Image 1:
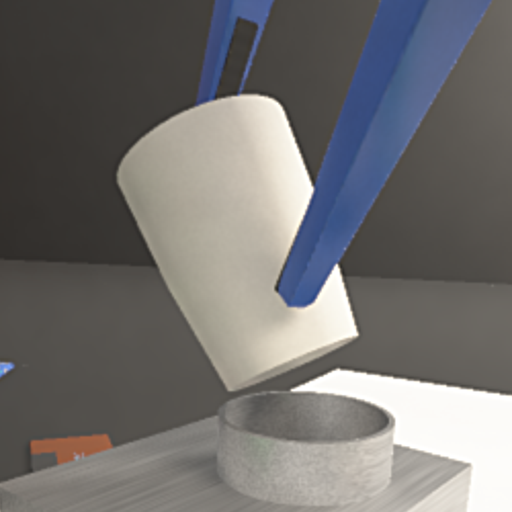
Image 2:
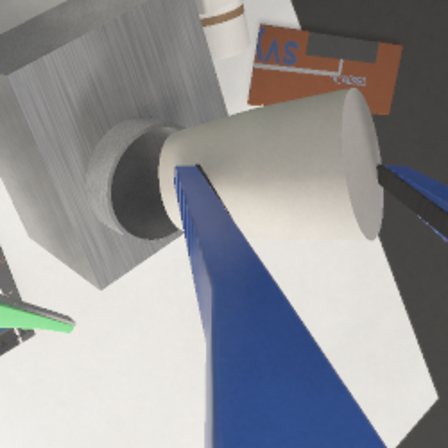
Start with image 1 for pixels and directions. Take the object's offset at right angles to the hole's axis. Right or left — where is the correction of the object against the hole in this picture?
Right
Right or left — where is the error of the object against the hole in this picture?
Left
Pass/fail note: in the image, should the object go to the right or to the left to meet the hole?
To the right
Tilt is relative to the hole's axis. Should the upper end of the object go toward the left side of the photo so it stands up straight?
No
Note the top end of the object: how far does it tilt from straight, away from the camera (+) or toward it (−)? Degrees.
16°
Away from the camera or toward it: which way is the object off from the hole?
toward
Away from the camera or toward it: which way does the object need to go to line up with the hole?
away
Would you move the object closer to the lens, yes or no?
No
